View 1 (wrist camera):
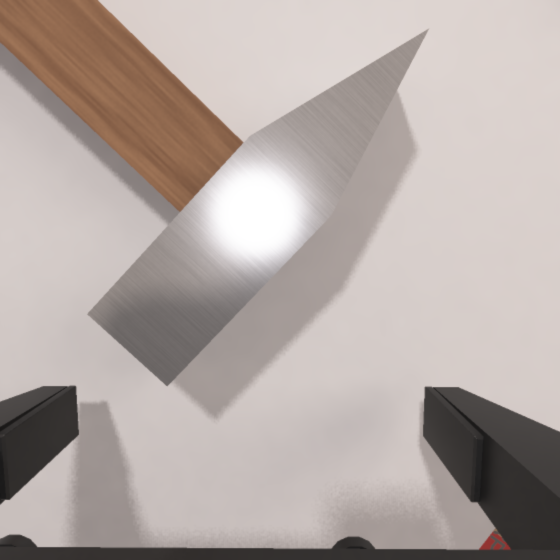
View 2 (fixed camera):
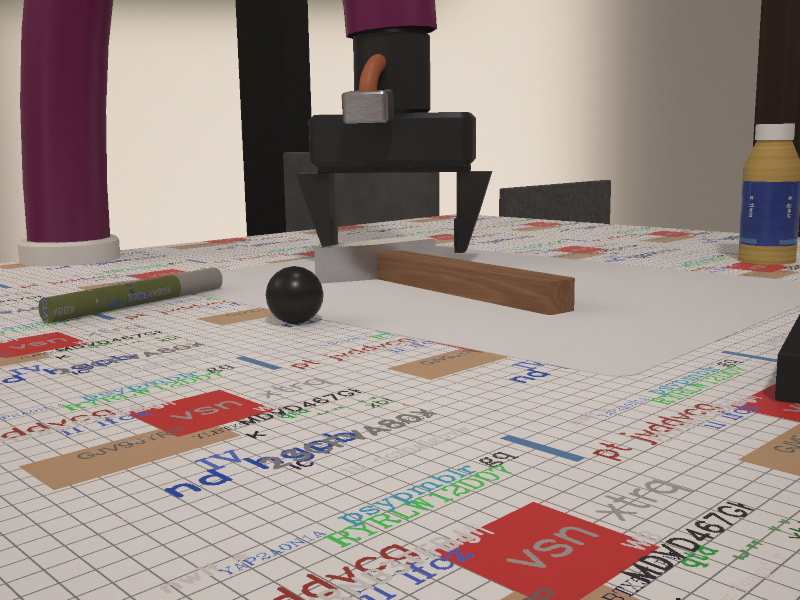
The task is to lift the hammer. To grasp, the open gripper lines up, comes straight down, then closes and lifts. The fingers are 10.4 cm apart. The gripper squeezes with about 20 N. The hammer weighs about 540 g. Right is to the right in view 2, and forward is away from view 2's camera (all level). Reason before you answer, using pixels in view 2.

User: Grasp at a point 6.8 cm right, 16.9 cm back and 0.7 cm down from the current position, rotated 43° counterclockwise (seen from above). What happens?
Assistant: Open fingertips: (431, 301) and (552, 284)
Their height above the table: 0.5 cm
Way in: clear.
The fingers overlap it by 1.5 cm from their tips.
Width at the pads: 2.4 cm
Once gripped, the pads press on it head-on.
Weight: about 540 g
Center of mass: (391, 260), 12.8 cm horizontally from the middle of where it's gripped
That's more twist than the pads can resist.
Answer: It swings in the fingers, since they grip too far from its center of mass.
